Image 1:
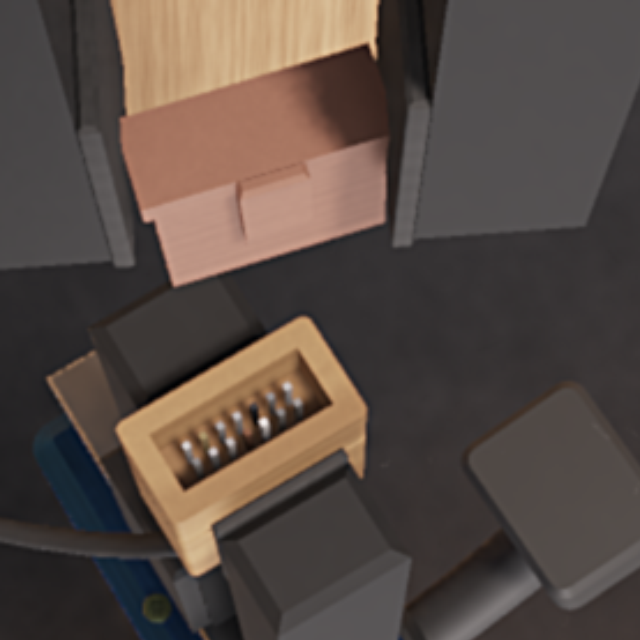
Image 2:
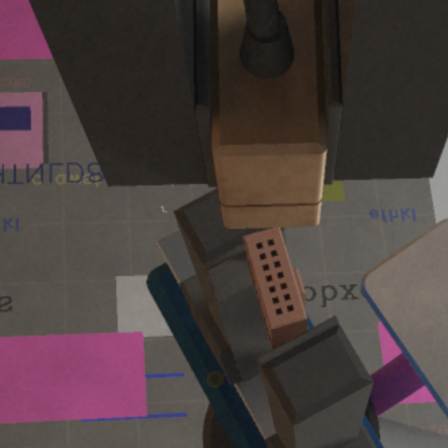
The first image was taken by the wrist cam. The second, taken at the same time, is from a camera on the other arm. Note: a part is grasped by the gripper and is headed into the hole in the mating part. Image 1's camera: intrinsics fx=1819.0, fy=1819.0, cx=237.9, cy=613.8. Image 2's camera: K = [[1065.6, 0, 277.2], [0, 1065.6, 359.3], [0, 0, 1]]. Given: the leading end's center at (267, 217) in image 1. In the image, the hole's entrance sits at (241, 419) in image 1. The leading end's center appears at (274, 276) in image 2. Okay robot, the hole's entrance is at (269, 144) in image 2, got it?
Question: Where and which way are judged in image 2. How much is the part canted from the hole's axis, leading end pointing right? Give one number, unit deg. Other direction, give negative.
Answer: -1

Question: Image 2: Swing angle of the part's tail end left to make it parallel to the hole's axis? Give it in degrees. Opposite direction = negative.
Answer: +1

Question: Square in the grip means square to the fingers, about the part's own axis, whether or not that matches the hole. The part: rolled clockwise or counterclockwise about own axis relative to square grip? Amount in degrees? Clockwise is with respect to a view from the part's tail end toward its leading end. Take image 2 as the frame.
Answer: counterclockwise, 13 degrees

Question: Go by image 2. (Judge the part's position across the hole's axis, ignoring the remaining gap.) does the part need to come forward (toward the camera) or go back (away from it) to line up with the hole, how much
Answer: back, 4.8 mm

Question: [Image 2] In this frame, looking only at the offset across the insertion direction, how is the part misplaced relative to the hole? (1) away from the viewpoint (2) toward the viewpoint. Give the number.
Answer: 2

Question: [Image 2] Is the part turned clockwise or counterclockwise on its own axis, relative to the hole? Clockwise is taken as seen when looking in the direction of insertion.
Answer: clockwise

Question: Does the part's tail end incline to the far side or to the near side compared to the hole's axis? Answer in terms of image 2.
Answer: far side
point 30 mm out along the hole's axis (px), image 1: (222, 310)
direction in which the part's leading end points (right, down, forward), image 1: [0.06, 0.17, 0.98]
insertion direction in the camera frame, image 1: [0.05, 0.20, 0.98]
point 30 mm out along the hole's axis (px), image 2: (271, 222)
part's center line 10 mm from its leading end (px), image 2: (276, 291)
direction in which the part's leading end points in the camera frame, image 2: [-0.03, -0.18, -0.98]
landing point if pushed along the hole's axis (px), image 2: (272, 179)
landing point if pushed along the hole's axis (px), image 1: (283, 397)

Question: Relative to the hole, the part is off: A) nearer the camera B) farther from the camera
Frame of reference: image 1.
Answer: B

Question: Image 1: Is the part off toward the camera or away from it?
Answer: away
